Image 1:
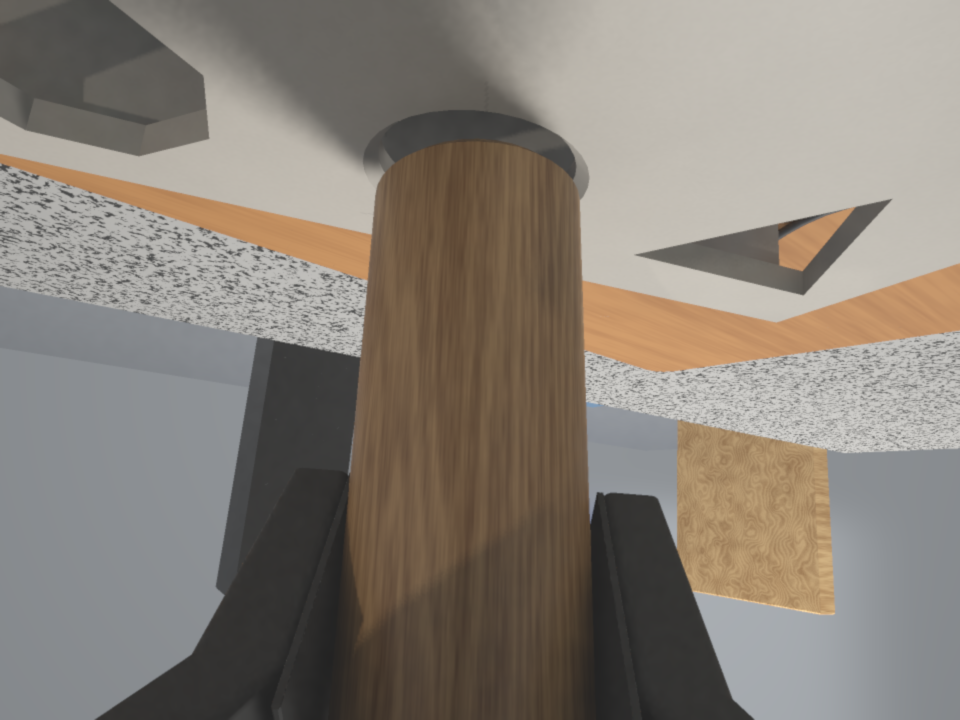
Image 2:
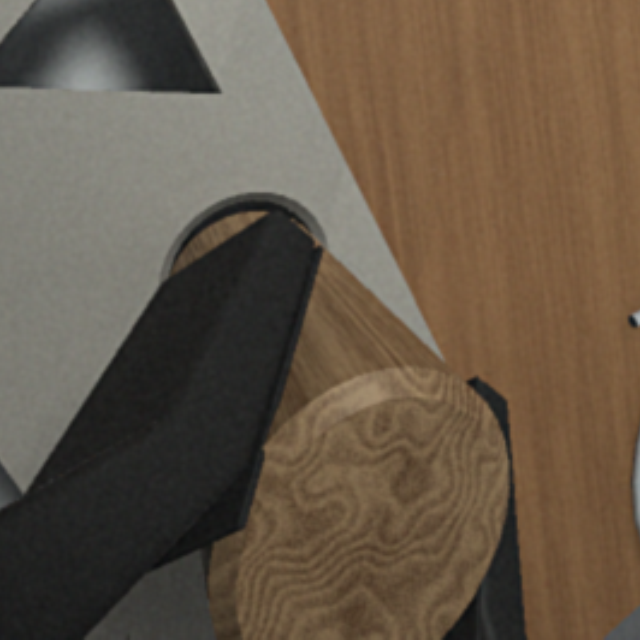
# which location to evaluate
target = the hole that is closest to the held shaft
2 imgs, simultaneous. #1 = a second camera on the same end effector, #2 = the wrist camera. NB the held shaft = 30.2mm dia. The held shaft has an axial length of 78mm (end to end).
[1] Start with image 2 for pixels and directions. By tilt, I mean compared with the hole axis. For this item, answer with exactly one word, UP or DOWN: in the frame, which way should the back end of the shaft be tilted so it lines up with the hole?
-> UP
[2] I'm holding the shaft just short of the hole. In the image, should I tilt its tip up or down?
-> Down
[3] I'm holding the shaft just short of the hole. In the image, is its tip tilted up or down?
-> Up
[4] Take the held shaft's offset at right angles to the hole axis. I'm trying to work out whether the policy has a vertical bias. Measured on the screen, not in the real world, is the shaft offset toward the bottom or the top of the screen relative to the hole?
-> Bottom
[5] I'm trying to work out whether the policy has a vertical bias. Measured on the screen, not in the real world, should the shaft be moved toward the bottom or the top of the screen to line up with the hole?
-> Top
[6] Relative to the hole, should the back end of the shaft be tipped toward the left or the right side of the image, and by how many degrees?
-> Toward the right side, 5.8 degrees
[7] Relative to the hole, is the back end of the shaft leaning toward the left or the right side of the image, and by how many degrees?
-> Toward the left side, 5.8 degrees
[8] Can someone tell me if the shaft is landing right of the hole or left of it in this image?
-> It's landing left of it.
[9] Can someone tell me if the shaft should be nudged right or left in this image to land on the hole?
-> It should be nudged right.
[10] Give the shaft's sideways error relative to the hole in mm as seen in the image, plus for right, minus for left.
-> -1.3 mm
